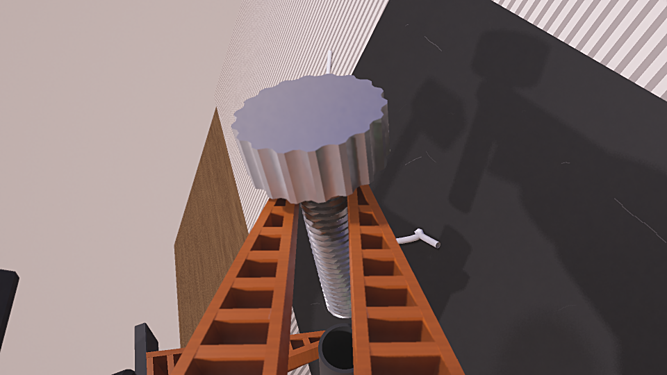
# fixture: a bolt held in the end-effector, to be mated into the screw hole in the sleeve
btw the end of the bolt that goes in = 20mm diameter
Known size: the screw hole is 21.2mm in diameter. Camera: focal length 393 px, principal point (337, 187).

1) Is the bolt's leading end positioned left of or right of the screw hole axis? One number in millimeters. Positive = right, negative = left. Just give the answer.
1

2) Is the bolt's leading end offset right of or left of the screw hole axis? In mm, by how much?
right, 1 mm

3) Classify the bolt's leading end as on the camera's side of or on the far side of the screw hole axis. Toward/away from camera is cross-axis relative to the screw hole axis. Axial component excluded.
far side

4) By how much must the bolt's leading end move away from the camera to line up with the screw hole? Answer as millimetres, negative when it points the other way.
-15

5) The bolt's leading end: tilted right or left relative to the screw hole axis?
right

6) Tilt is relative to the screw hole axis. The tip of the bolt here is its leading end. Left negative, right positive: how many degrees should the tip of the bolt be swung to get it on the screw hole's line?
-7°
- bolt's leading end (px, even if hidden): (346, 300)
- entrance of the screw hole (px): (344, 346)
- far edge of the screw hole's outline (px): (344, 326)
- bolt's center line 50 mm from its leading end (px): (332, 227)
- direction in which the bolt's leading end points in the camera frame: [0.13, 0.76, 0.64]
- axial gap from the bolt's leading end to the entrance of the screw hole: 14 mm
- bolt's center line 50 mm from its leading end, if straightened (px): (348, 225)
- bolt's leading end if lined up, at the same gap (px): (344, 330)
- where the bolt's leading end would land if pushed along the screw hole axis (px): (346, 318)
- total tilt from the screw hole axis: 7°
